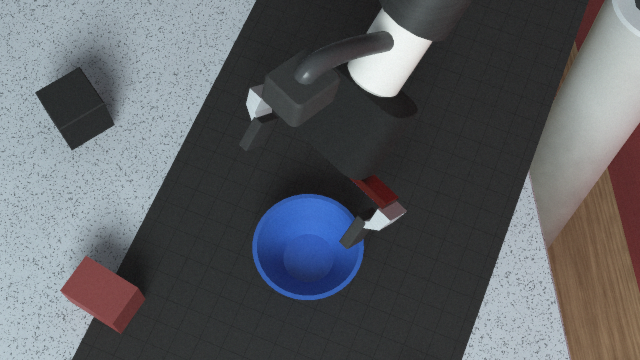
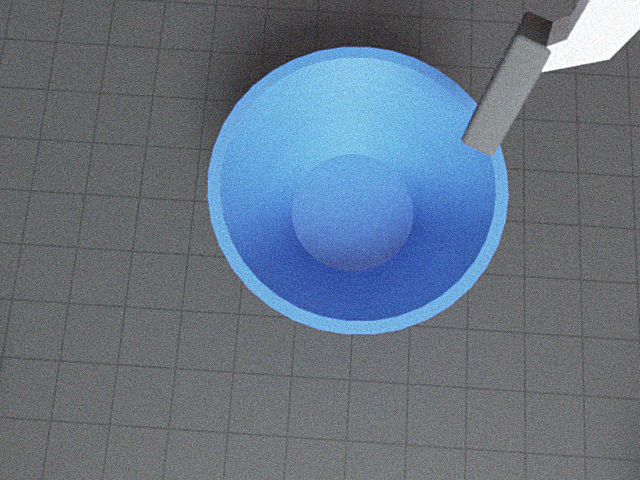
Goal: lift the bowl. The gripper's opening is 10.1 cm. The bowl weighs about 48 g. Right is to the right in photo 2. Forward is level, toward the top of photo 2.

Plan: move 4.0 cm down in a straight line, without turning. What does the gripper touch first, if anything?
The bowl
